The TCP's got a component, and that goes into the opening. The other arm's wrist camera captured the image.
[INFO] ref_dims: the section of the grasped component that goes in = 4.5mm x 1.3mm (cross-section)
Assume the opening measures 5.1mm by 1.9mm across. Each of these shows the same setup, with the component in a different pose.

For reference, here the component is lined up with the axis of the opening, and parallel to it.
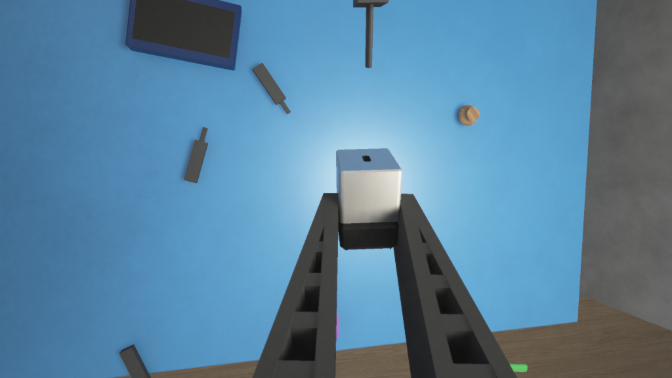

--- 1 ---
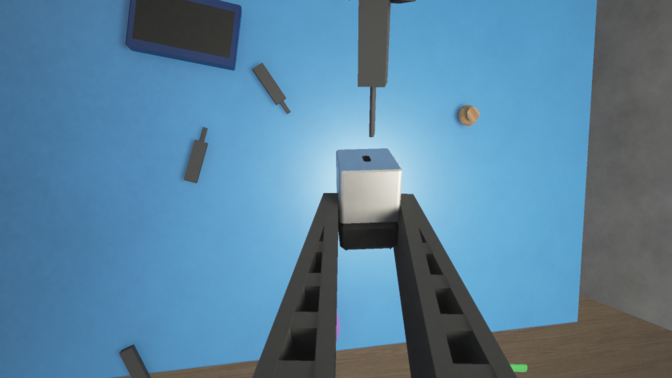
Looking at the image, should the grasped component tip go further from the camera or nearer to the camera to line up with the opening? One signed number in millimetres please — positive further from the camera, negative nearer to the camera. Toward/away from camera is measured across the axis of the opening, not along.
-4.0
